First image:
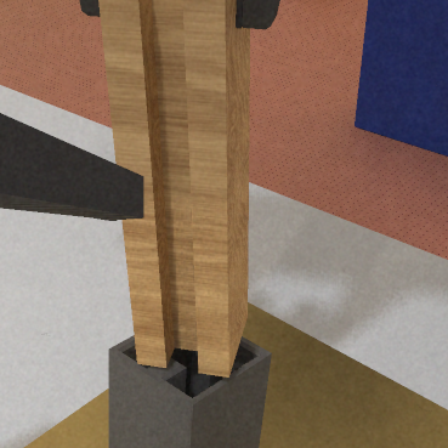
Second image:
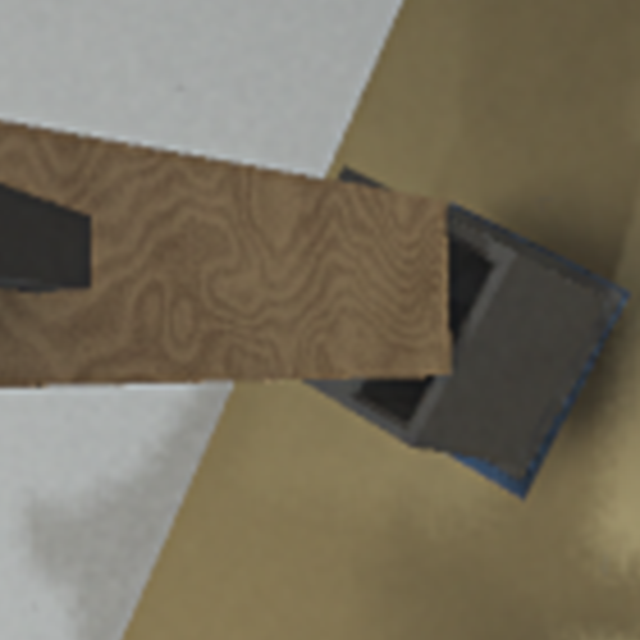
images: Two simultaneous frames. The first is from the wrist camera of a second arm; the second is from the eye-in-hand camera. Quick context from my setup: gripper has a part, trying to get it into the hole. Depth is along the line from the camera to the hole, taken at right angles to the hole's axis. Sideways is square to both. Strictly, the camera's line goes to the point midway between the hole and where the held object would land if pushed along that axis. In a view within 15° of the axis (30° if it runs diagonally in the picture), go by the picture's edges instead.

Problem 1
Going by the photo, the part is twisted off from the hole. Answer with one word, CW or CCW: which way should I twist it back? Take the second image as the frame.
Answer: CW

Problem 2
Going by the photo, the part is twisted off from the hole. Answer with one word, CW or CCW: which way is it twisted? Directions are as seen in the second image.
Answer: CCW

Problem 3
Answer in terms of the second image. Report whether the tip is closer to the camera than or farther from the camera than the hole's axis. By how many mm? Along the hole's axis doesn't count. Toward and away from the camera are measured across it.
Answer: Closer, 0.2 mm

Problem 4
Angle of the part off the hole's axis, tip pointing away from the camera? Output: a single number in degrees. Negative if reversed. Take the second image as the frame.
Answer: -1

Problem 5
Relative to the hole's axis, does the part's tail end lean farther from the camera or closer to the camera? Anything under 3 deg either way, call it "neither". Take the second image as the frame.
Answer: neither

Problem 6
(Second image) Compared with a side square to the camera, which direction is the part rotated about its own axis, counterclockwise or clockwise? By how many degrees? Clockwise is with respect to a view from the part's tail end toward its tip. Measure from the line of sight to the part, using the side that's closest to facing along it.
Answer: Counterclockwise, 7 deg

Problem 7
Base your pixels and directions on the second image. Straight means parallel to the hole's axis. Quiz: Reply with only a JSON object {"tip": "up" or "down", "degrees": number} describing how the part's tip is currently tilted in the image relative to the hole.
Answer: {"tip": "up", "degrees": 8}

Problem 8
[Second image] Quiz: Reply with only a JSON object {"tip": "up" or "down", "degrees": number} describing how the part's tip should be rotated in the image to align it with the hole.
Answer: {"tip": "down", "degrees": 8}

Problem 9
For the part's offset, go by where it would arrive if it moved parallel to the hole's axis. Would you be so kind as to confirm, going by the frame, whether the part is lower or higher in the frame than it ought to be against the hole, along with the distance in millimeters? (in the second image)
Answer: Higher, 1.4 mm

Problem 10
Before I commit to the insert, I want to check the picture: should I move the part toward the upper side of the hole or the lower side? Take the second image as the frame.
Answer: Move it toward the lower side in the picture.

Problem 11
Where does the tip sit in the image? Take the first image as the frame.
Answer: (194, 342)

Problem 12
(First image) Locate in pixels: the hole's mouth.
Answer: (190, 351)

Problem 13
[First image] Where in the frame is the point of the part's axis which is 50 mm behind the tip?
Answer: (187, 189)

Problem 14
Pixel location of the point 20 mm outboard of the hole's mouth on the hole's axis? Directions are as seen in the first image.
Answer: (194, 291)

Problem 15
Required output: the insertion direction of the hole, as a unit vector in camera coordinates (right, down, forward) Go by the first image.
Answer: [-0.03, 0.82, 0.57]

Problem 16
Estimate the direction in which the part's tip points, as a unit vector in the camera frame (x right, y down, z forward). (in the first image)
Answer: [0.06, 0.76, 0.64]

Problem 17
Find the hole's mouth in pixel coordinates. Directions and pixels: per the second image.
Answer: (377, 303)

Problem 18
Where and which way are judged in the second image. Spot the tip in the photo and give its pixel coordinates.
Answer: (375, 293)

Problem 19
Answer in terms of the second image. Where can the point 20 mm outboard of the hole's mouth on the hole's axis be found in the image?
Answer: (317, 283)

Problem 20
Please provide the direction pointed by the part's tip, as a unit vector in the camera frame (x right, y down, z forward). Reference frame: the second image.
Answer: [0.56, -0.06, 0.83]

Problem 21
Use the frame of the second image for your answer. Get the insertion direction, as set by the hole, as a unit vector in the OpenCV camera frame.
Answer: [0.51, 0.06, 0.86]

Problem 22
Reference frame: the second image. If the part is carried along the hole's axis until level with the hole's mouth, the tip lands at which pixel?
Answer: (381, 295)

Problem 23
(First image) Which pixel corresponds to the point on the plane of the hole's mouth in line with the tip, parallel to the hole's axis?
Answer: (193, 349)

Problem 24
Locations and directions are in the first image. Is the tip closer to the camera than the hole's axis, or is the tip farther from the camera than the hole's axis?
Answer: Farther

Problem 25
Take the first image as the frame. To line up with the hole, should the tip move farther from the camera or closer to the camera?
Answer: Closer

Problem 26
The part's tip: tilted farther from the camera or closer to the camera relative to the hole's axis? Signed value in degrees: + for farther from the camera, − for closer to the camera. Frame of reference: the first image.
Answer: 6

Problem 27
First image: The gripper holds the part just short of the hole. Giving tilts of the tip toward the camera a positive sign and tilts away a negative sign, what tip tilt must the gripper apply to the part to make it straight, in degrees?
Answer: +6°
